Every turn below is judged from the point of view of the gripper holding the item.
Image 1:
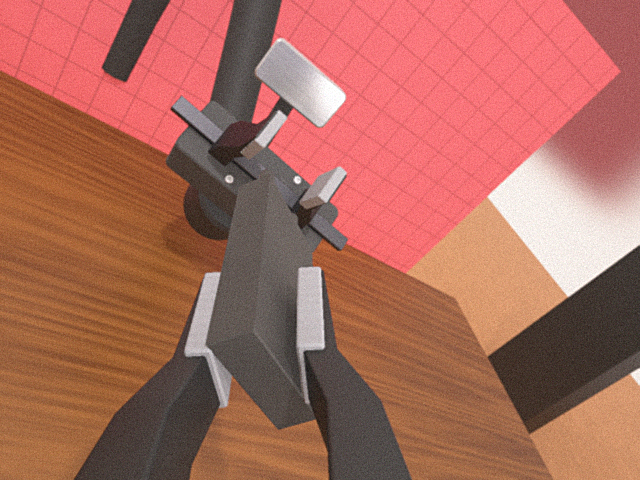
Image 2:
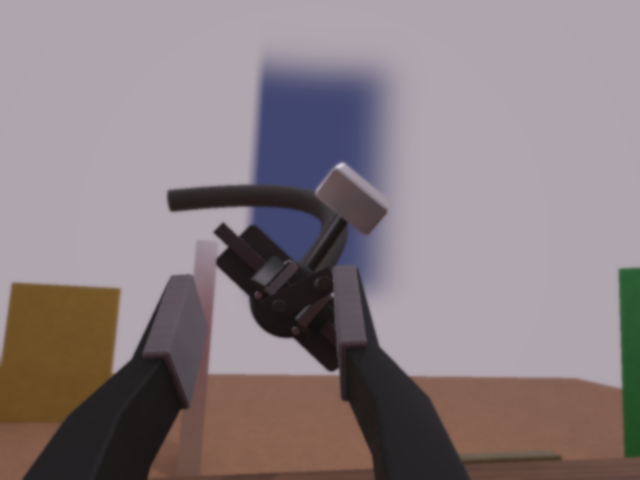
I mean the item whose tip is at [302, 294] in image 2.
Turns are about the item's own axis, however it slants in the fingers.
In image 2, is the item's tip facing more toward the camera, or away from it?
Toward
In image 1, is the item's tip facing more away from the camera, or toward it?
Away
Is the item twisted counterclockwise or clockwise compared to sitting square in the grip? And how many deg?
19.8° counterclockwise
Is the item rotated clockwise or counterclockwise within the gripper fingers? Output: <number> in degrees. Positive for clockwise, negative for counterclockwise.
-19.8
